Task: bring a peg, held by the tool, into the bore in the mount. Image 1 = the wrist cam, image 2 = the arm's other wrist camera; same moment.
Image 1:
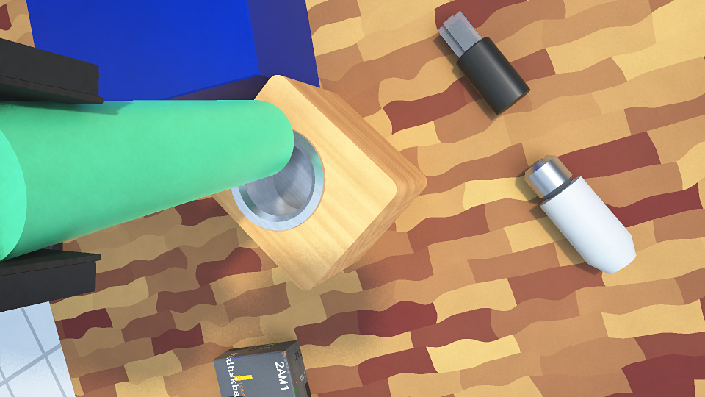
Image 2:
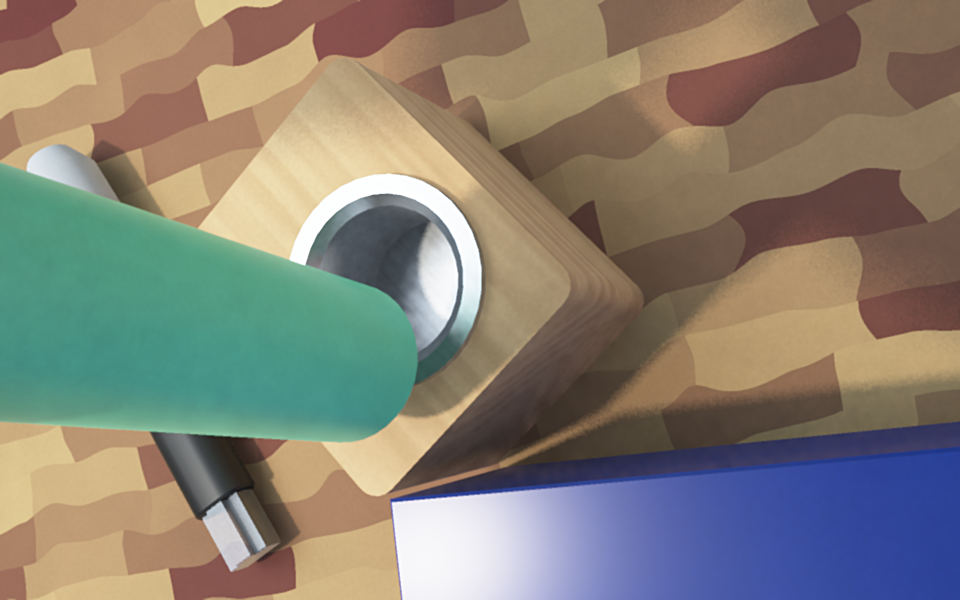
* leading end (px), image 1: [258, 139]
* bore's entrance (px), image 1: [275, 178]
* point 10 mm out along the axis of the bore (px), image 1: [261, 180]
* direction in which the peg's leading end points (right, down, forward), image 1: [0.29, -0.18, 0.94]
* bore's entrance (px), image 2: [380, 282]
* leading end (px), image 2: [346, 362]
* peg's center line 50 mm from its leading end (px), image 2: [137, 321]
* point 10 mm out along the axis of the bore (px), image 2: [353, 278]
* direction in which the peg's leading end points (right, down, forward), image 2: [0.40, 0.15, 0.90]
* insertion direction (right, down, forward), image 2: [0.37, 0.05, 0.93]
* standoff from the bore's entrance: 11.5 mm
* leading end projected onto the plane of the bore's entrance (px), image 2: [378, 362]
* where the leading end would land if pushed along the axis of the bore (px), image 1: [274, 140]
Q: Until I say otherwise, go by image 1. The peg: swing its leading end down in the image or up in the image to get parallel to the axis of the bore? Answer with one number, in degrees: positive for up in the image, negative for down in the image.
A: -6
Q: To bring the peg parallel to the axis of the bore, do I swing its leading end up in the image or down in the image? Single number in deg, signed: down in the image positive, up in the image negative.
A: 6
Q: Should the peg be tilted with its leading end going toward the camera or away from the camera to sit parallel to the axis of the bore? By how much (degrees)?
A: toward, 2°
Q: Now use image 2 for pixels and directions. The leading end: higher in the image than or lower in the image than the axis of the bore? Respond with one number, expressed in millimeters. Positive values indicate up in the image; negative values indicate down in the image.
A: -14.0
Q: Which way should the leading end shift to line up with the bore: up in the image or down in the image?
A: up
